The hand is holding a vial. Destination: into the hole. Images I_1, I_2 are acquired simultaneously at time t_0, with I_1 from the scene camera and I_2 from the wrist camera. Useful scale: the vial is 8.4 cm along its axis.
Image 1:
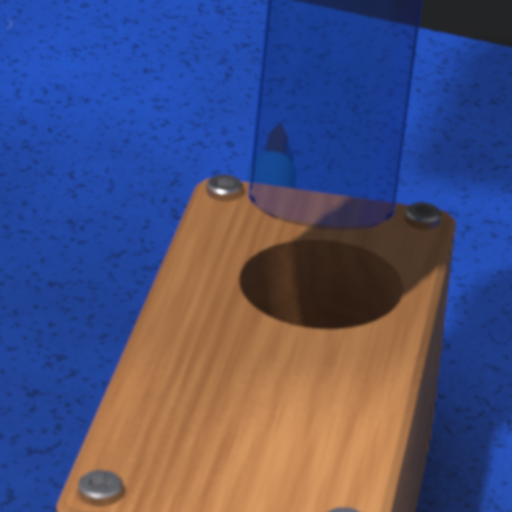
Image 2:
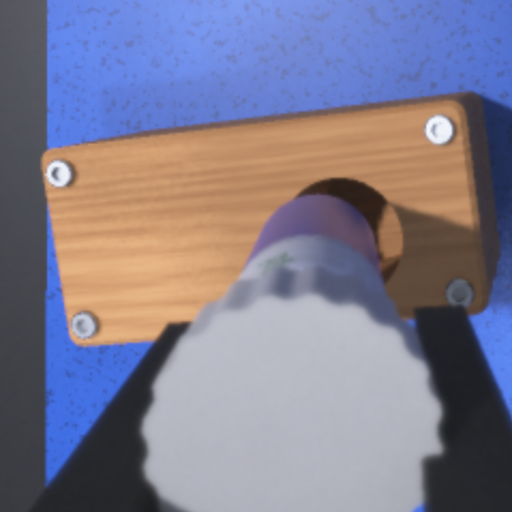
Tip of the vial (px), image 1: (320, 208)
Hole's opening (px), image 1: (321, 283)
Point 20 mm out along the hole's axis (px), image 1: (329, 172)
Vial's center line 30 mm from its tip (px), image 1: (343, 14)
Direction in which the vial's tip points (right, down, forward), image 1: [-0.12, 0.91, 0.41]
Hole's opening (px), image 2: (340, 239)
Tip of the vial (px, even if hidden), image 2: (316, 251)
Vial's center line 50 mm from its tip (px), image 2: (307, 331)
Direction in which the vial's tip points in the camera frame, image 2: [-0.09, -0.08, 0.99]
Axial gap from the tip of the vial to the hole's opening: 14.1 mm
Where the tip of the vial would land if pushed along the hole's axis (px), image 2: (335, 236)
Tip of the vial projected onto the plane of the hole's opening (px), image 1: (315, 286)
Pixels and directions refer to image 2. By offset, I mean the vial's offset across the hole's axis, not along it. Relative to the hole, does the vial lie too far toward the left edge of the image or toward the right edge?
It lies too far toward the left edge.
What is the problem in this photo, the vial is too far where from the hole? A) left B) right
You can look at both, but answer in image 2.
A
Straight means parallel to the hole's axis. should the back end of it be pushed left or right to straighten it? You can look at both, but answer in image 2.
left
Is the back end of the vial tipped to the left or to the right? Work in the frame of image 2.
right
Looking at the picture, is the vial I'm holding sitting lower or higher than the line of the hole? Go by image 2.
higher
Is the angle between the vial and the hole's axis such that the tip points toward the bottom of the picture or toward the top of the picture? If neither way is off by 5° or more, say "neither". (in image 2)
neither
